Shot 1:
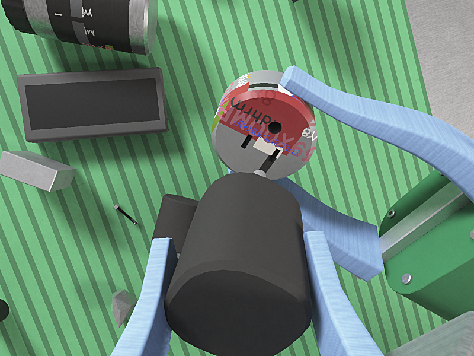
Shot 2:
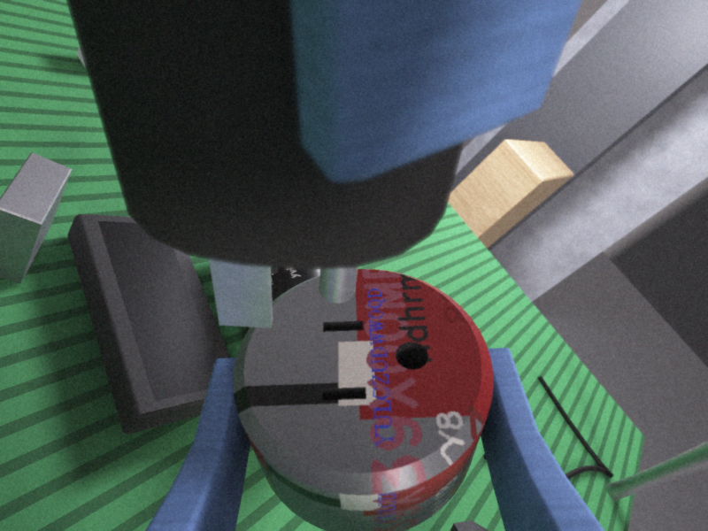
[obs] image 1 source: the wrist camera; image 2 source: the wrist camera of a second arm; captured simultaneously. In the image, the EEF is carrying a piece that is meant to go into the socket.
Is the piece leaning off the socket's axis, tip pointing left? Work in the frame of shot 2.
yes
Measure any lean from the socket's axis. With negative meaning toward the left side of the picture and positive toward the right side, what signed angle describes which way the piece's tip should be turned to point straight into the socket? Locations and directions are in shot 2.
+7°
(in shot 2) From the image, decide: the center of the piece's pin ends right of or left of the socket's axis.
left
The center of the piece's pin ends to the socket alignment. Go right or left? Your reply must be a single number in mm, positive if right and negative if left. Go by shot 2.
11
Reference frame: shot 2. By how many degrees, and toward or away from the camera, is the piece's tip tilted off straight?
2 degrees, toward the camera.
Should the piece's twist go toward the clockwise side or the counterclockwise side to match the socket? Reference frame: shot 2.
counterclockwise
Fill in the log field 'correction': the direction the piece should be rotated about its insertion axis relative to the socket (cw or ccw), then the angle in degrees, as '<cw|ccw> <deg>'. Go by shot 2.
ccw 2
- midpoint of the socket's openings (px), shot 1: (266, 139)
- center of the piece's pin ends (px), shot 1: (250, 186)
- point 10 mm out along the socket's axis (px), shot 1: (265, 153)
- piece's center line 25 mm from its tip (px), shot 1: (245, 230)
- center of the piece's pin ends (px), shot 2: (293, 289)
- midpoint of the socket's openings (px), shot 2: (375, 356)
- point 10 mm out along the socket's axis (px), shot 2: (375, 318)
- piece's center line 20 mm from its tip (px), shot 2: (293, 159)
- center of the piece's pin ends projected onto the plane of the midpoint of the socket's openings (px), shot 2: (306, 361)
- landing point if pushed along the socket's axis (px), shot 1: (254, 159)
